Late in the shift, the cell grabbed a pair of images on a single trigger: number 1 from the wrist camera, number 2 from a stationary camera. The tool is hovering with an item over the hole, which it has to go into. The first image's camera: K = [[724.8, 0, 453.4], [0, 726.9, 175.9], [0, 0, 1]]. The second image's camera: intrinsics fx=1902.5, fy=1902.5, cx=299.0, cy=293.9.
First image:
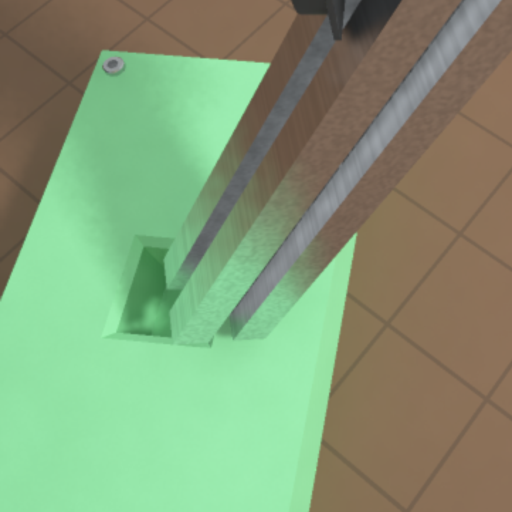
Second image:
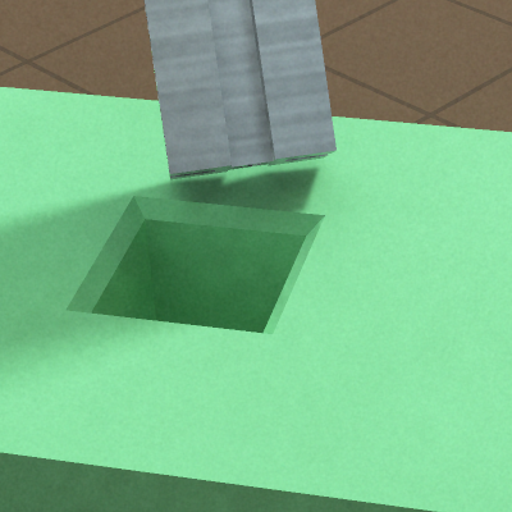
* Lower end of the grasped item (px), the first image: (215, 299)
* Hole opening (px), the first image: (171, 289)
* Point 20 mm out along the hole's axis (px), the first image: (138, 256)
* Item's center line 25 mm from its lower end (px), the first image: (254, 242)
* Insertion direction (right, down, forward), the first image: [0.00, 0.47, 0.88]
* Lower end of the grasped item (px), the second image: (250, 165)
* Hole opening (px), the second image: (199, 261)
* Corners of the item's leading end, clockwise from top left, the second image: (170, 174), (336, 150), (323, 158), (170, 179)
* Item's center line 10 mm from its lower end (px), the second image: (238, 85)
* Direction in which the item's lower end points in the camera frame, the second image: [0.14, 0.99, 0.04]
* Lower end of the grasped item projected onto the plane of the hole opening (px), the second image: (253, 206)
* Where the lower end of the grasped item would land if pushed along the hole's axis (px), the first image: (222, 307)
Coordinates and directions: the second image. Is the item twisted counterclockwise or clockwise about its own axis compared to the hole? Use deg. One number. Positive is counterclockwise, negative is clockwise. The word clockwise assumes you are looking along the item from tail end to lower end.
21.5
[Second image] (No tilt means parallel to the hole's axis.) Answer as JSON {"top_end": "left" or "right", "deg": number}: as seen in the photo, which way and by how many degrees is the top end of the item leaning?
{"top_end": "left", "deg": 3.6}
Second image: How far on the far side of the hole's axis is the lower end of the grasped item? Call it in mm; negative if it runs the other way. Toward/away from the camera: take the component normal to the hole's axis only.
11
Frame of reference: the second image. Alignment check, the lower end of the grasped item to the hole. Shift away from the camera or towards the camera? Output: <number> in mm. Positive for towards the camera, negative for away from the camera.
11
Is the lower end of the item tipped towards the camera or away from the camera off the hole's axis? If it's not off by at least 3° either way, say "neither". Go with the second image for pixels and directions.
Towards
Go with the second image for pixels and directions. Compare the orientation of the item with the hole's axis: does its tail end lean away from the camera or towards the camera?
Away
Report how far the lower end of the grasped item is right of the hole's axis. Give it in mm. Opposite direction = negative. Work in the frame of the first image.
13
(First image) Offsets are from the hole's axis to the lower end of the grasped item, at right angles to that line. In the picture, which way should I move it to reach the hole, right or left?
left
